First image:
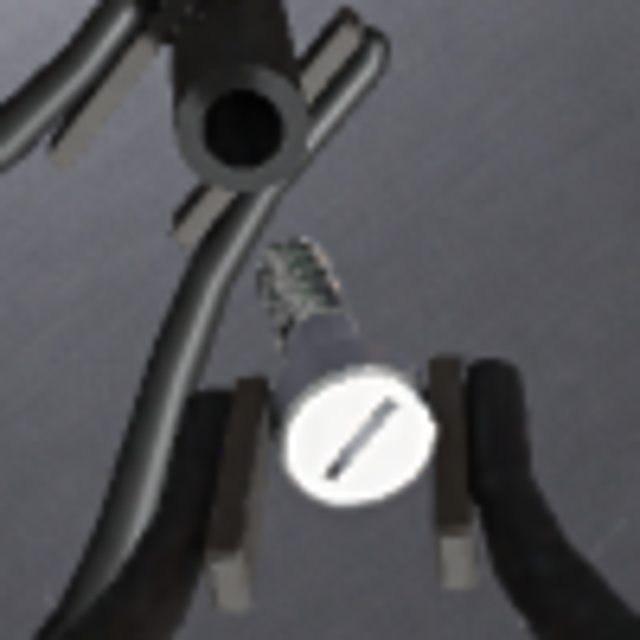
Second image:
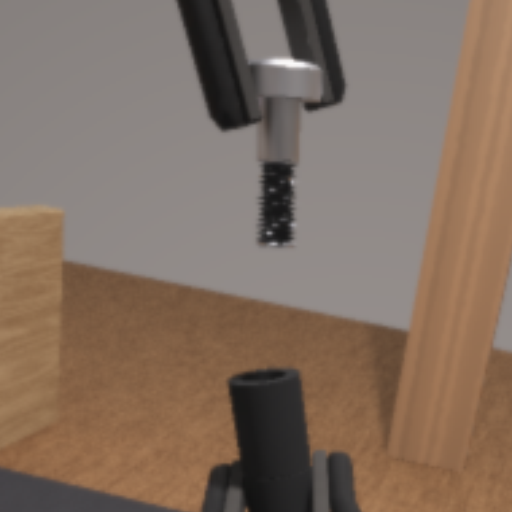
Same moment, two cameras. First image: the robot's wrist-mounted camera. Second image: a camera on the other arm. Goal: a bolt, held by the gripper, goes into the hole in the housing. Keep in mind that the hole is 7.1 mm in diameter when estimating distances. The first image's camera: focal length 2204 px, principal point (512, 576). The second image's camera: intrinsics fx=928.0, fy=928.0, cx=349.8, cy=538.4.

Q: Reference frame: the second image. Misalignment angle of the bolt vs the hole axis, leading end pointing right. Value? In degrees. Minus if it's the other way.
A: -9
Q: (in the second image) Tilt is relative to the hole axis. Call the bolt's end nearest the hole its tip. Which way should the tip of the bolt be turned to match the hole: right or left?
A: Right
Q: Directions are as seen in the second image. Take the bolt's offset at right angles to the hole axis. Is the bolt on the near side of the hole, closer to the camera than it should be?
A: Yes
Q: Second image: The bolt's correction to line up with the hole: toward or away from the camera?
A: Away
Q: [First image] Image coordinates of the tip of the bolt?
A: (291, 270)
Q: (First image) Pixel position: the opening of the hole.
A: (242, 129)
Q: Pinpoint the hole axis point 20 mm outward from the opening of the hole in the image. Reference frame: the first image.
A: (257, 229)
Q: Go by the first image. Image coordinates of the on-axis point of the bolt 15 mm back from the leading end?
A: (333, 374)
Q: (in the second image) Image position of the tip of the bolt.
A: (275, 246)
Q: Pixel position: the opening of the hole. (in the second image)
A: (263, 376)
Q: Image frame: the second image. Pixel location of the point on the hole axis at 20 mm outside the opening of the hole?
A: (244, 241)
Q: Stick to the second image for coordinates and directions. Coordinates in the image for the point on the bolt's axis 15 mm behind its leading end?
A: (278, 133)
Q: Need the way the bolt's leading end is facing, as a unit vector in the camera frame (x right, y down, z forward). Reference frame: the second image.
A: [-0.05, 0.93, 0.37]
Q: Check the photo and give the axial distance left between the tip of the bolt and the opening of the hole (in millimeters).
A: 19.0
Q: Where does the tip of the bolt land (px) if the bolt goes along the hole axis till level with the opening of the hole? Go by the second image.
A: (292, 375)
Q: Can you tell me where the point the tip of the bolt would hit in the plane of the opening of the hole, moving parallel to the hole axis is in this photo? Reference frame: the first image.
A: (275, 174)
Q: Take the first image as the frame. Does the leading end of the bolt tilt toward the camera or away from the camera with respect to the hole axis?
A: Toward
